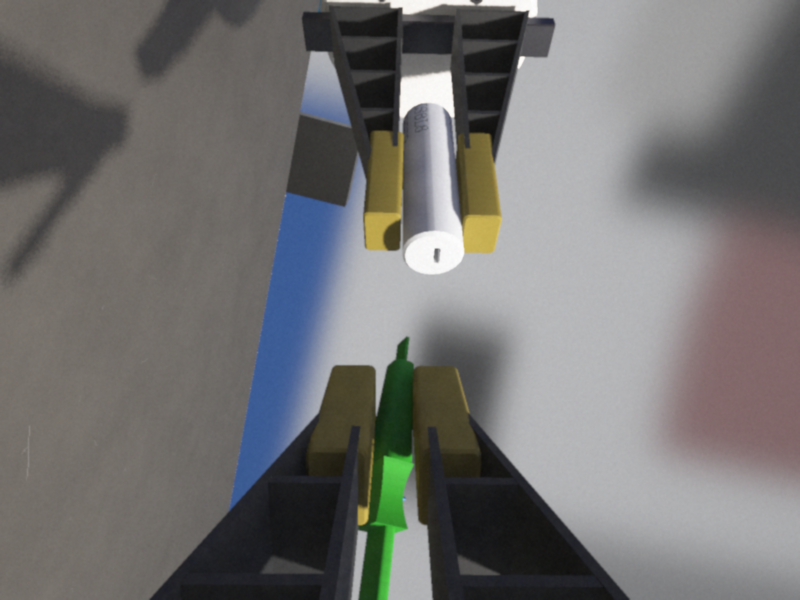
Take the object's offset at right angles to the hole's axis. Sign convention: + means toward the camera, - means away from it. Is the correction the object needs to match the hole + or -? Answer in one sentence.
The correction is +.
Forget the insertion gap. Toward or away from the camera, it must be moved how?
Toward the camera
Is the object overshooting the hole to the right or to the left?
left
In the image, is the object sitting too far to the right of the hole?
No
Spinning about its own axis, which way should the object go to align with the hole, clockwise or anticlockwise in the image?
It should go anticlockwise.
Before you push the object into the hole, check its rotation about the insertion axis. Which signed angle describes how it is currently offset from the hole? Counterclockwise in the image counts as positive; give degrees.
-26°
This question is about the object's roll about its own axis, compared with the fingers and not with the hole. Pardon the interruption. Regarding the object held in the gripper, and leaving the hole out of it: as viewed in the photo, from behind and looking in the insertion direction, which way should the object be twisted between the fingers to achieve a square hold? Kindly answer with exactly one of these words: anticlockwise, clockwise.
anticlockwise
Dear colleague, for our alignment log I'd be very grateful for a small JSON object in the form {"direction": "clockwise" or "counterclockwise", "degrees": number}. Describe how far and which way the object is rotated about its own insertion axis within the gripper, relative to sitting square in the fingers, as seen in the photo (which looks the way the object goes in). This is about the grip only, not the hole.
{"direction": "clockwise", "degrees": 26}
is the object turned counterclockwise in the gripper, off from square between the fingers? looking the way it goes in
no
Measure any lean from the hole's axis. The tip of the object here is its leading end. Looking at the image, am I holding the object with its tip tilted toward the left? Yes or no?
No
